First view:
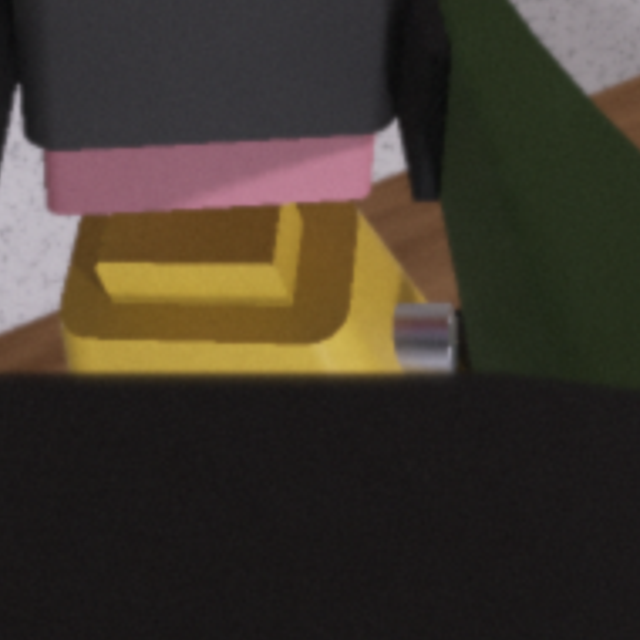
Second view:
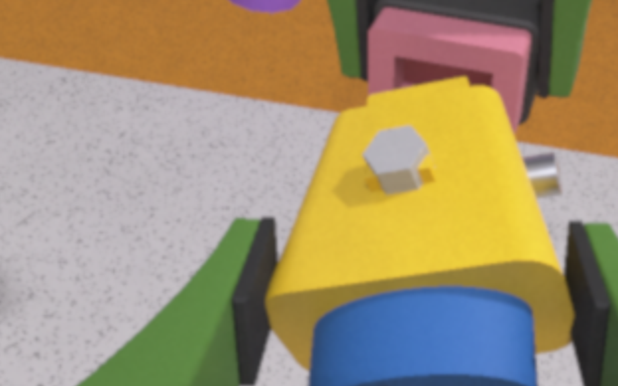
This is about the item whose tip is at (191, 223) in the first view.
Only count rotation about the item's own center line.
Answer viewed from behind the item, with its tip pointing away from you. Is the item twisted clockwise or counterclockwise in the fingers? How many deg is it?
counterclockwise, 16°
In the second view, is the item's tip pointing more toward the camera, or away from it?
away
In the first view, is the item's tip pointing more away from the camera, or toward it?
toward
